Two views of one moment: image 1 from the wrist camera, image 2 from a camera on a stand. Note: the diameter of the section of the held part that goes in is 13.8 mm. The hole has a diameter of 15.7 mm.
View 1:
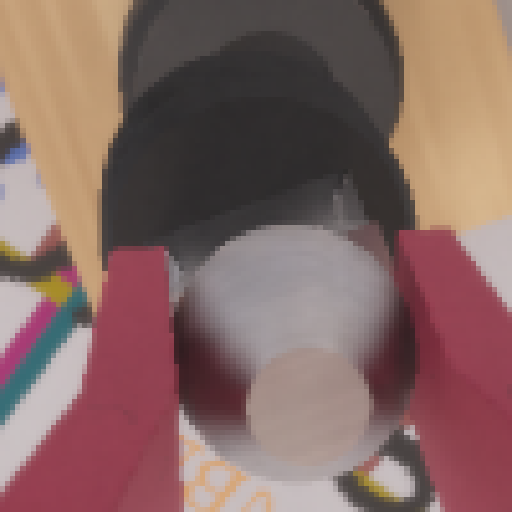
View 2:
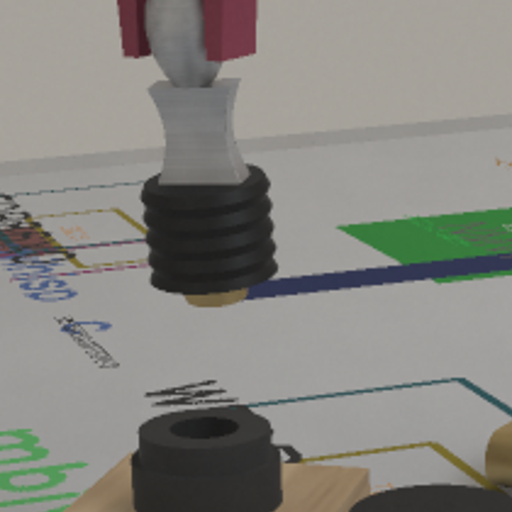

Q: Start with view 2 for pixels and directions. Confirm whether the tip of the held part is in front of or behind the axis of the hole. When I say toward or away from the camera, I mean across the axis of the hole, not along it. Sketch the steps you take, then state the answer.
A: View 2: tip at (216, 297), hole at (204, 427)
View 1: tip at (242, 182), hole at (266, 98)
Let g be the gap along the axis, d the offset away from view 2's camera, and s the offset to the right in view 2
s ≈ 3.9 mm
In view 2 it looks 28.1 mm out along the axis: 0.95 g + 0.3 d = 28.1
In view 1 it looks 7.3 mm out along the axis: 0.27 g + 0.89 d + 0.37 s = 7.3
Solving: g = 30.4 mm, d = -2.6 mm
Answer: In front

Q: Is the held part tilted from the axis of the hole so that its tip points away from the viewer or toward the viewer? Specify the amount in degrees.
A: 5 degrees away

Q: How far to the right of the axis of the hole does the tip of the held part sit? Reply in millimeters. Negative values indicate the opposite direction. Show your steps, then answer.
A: Tip at (216, 297), hole at (204, 427)
Gap along the axis ≈ 30.3 mm
Pushed straight in, it lands at (222, 430)
Its miss has a component of 17.6 px to the right
Scale that way ≈ 4.52 px/mm
Offset = 17.6 / 4.52 = 3.9 mm
Answer: +3.9
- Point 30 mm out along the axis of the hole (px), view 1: (289, 177)
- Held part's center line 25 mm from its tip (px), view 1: (259, 239)
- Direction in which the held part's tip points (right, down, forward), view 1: [0.01, -0.20, 0.98]
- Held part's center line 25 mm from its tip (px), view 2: (204, 186)
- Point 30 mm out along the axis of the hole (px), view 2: (198, 296)
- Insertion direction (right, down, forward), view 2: [0.05, 0.96, 0.26]
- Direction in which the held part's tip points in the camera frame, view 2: [0.11, 0.94, 0.34]
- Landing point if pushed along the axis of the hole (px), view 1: (225, 102)
